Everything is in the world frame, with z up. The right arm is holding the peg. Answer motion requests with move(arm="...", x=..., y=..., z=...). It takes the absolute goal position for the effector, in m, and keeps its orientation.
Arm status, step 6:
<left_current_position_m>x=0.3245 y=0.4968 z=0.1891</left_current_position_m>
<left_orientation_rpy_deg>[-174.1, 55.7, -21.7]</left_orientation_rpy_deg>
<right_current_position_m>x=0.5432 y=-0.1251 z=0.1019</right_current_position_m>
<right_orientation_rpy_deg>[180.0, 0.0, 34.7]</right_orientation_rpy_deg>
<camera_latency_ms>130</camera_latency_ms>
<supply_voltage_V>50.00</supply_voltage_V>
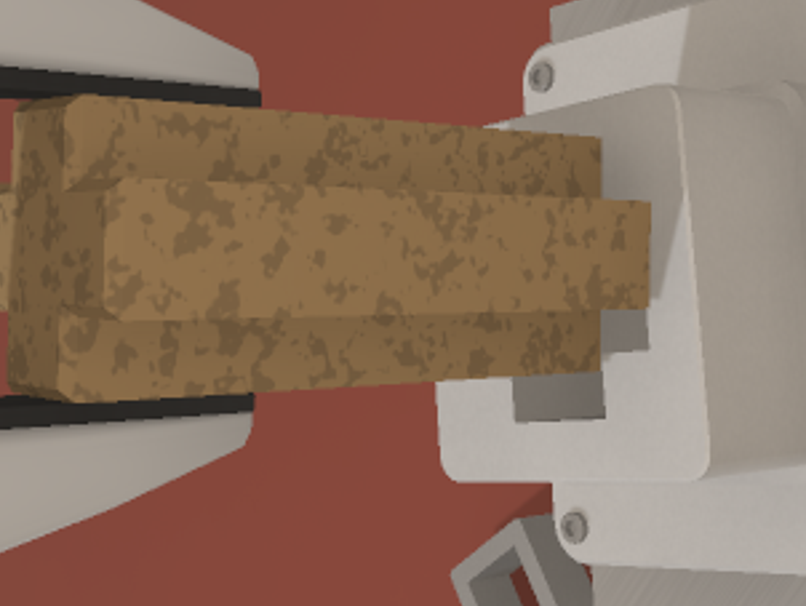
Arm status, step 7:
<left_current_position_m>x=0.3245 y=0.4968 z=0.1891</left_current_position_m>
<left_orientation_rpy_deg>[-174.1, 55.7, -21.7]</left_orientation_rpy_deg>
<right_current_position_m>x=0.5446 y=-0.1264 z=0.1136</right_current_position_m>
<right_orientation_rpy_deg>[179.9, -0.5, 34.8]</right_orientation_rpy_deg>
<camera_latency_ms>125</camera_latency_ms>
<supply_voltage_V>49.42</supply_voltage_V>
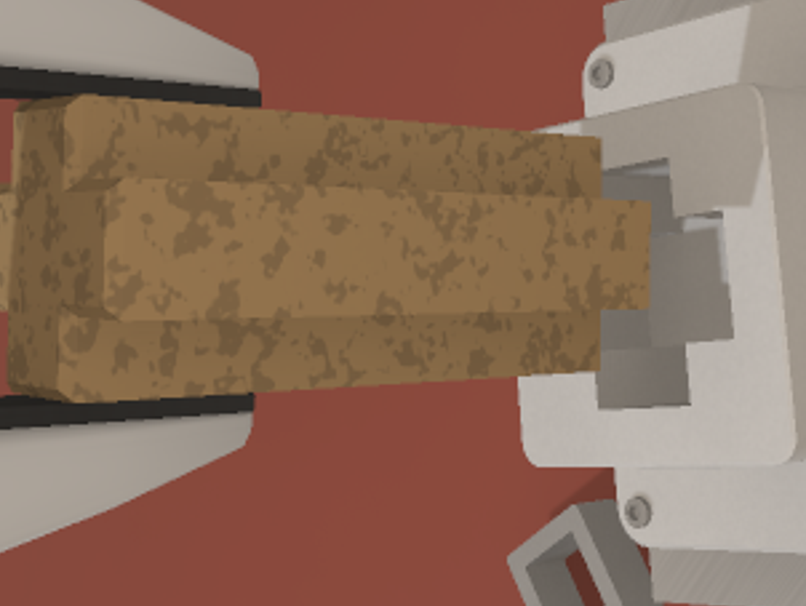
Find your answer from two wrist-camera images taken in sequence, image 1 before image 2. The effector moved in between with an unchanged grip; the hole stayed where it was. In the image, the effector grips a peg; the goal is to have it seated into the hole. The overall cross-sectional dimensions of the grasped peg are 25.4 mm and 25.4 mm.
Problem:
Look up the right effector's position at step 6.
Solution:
x=0.5432 y=-0.1251 z=0.1019
